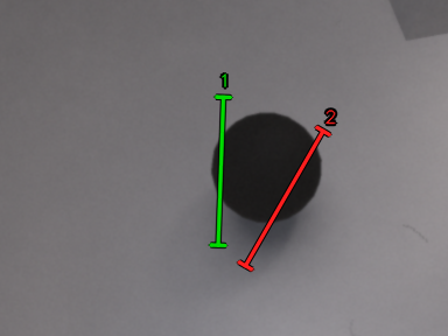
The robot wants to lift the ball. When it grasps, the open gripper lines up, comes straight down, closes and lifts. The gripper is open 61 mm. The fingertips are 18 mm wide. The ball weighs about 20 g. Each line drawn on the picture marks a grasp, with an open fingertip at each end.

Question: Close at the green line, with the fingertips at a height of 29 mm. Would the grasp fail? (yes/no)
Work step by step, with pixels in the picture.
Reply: Open fingertips: (223, 97) and (218, 245)
Way in: clear.
The fingers overlap it by 10 mm from their tips.
They meet a corner or a slope.
That's too steep for friction to hold.
Answer: yes
